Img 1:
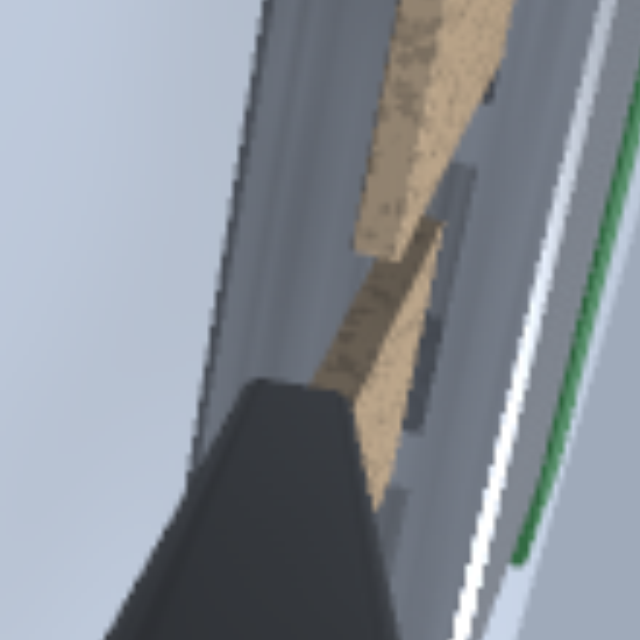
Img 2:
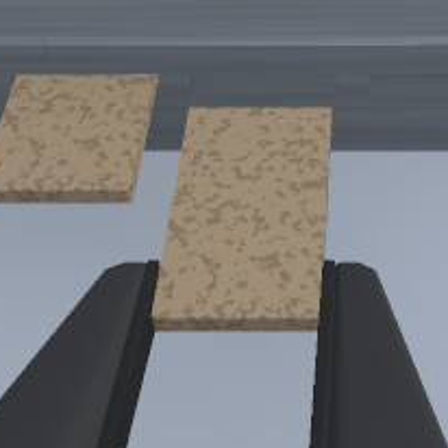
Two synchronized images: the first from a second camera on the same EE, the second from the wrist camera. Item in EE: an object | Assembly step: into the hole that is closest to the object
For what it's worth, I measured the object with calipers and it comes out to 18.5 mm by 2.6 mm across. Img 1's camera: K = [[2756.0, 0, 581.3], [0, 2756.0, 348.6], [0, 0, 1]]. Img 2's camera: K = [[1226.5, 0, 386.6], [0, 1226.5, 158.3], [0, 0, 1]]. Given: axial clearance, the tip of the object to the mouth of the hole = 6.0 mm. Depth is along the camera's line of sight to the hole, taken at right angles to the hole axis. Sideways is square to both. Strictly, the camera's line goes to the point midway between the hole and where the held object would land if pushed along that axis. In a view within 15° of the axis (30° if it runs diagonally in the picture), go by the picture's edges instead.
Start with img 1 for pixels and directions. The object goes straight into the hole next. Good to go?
Yes. It's lined up and straight, so slide it straight in.
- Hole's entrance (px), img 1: (419, 297)
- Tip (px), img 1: (396, 346)
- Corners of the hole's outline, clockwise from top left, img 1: (416, 150), (478, 167), (421, 435), (363, 419)
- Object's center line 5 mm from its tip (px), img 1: (376, 388)
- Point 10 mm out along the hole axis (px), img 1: (379, 379)
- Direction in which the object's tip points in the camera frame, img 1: [0.18, -0.49, 0.85]
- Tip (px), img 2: (261, 114)
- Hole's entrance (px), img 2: (264, 85)
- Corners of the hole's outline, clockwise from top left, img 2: (189, 74), (336, 74), (337, 96), (192, 96)
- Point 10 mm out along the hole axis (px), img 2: (258, 134)
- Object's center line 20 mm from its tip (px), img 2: (248, 223)
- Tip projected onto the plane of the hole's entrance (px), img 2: (264, 85)
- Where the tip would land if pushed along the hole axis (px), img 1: (419, 298)
